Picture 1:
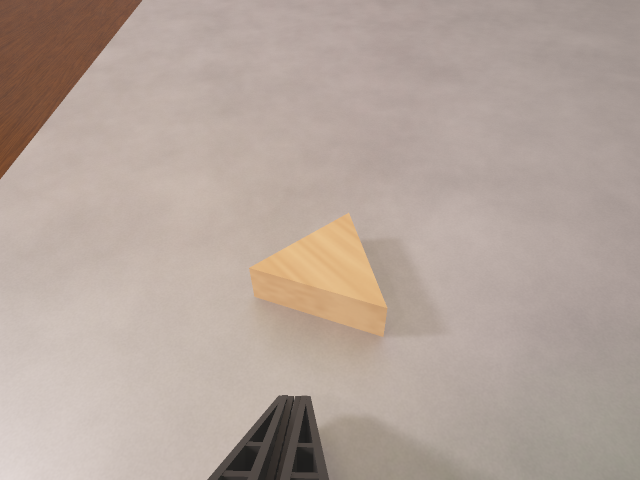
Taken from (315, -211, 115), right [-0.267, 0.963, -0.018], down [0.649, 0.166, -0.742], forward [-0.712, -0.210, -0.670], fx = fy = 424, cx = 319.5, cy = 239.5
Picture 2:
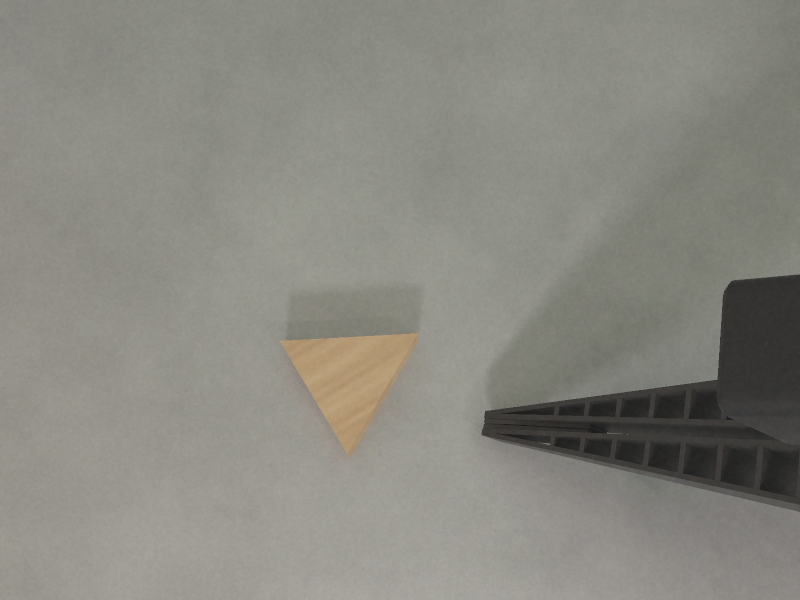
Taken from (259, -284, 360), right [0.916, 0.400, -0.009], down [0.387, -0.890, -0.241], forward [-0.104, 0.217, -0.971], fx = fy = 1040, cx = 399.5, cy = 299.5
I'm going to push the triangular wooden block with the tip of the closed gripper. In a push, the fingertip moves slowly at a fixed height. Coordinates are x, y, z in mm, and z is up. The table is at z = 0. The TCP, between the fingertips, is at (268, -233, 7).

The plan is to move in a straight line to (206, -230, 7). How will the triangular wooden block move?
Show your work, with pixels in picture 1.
The push goes from (294, 416) to (354, 256).
In picture 1, it goes mostly up.
The center of mass is at (327, 274).
The push's line passes right of the center of mass.
Pushing up, right of the center of mass, turns it counterclockwise.
Answer: It slides, and turns counterclockwise by about 55° (seen from above).
